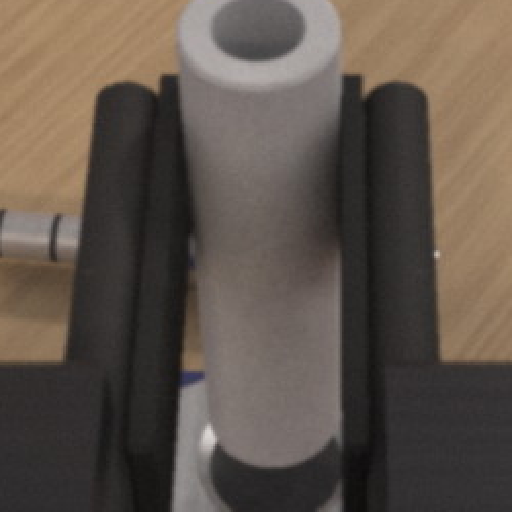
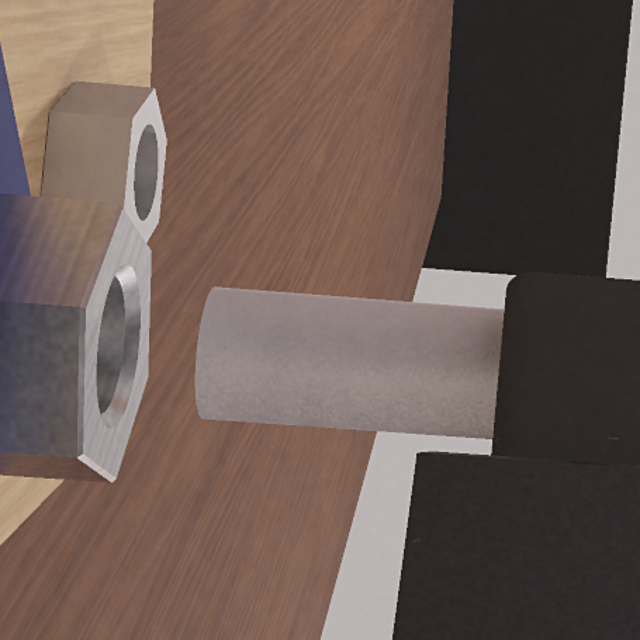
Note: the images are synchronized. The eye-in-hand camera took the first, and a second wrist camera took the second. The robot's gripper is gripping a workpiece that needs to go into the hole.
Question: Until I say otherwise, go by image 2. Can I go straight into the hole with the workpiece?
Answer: Yes. It's lined up and straight, so slide it straight in.
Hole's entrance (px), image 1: [275, 457]
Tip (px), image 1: [273, 409]
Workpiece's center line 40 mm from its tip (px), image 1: [261, 118]
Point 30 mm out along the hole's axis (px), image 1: [267, 263]
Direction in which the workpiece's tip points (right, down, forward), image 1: [0.00, 0.71, 0.70]
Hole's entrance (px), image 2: [119, 345]
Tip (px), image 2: [209, 352]
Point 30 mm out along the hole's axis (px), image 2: [449, 370]
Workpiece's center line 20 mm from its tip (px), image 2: [428, 368]
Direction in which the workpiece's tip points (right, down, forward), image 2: [-0.99, -0.08, -0.08]
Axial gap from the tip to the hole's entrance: 8.1 mm
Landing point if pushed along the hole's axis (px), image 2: [119, 346]
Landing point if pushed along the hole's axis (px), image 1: [275, 457]
